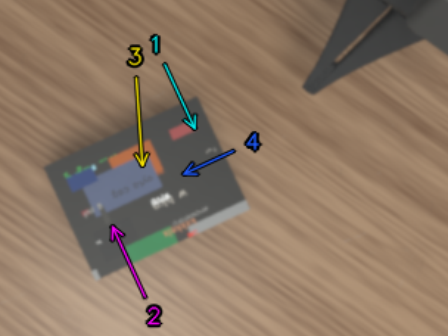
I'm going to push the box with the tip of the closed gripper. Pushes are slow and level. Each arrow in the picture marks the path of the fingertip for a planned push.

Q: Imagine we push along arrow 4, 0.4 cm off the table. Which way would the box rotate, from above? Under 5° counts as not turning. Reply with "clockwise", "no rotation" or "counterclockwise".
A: no rotation
